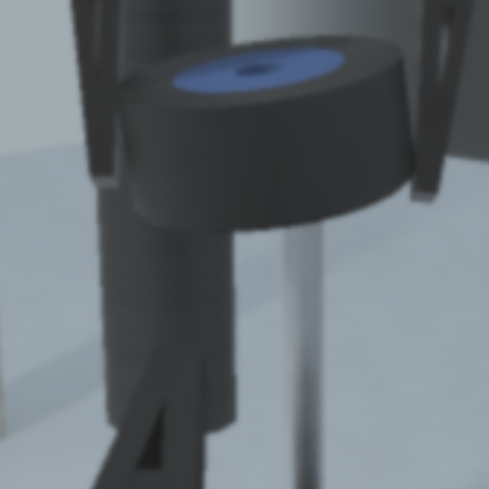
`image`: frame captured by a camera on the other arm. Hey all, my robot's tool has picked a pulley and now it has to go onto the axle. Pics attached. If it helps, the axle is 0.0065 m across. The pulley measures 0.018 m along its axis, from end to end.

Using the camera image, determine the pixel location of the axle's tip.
(303, 222)
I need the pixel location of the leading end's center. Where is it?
(275, 189)
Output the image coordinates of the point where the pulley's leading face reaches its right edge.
(415, 171)
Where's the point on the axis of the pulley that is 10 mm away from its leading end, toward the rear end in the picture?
(266, 123)
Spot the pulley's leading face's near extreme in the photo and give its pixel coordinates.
(276, 231)
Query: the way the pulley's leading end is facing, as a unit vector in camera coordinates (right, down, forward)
[0.12, 0.90, 0.43]
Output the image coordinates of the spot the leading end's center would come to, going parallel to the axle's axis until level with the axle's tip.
(276, 241)
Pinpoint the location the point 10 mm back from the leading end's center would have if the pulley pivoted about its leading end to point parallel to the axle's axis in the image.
(275, 122)
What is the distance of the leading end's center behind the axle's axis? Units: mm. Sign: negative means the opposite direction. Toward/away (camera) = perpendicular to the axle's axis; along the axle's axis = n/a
-13.7
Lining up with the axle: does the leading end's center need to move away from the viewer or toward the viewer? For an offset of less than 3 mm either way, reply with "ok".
away
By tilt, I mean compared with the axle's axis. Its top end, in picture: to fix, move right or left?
right
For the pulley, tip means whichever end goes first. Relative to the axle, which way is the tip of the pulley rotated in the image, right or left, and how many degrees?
Right, 7 degrees
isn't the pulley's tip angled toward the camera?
no
